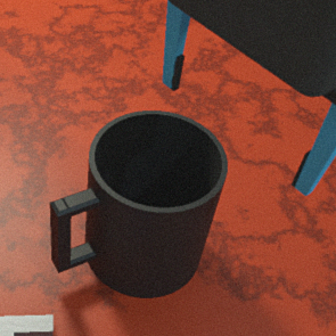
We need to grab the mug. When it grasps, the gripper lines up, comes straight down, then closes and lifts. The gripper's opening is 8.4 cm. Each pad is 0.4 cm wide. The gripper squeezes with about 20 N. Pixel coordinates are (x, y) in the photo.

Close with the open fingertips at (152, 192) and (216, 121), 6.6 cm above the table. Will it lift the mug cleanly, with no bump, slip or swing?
Yes.
